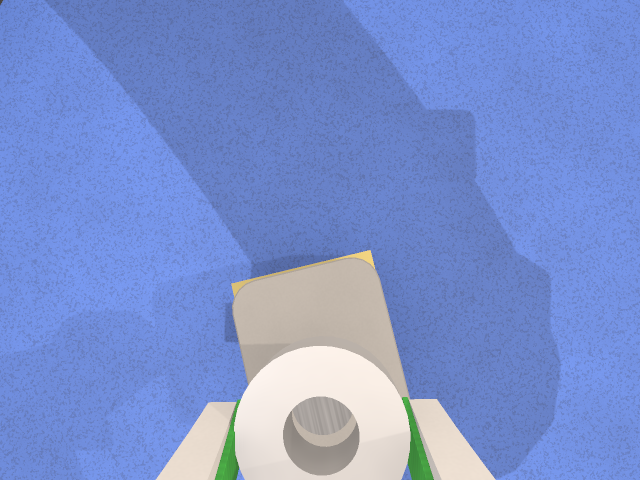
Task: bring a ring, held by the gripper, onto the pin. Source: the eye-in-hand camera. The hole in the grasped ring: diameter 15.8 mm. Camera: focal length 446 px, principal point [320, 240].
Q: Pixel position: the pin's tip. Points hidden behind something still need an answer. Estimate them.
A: [322, 403]
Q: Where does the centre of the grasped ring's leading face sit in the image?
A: [324, 412]
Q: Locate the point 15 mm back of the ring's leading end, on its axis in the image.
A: [321, 434]
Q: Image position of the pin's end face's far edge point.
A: [323, 435]
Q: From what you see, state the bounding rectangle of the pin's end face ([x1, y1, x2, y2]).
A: [292, 371, 353, 435]
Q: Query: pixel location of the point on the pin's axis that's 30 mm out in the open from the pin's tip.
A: [323, 449]
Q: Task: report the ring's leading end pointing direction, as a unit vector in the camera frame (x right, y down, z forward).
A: [0.06, 0.08, 1.00]
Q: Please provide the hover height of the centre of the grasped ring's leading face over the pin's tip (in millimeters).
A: 2.2 mm
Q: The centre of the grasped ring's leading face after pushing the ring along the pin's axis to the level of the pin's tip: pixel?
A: [324, 410]
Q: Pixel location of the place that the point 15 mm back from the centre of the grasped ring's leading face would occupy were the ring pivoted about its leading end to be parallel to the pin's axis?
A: [325, 434]
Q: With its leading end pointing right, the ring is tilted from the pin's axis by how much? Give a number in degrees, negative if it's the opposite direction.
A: 3
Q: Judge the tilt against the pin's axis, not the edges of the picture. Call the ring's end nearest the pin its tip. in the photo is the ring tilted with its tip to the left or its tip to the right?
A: right
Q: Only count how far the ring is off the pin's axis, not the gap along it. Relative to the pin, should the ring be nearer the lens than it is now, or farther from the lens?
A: Nearer
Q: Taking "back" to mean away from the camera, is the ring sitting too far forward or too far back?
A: too far back
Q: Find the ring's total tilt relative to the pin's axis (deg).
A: 3°
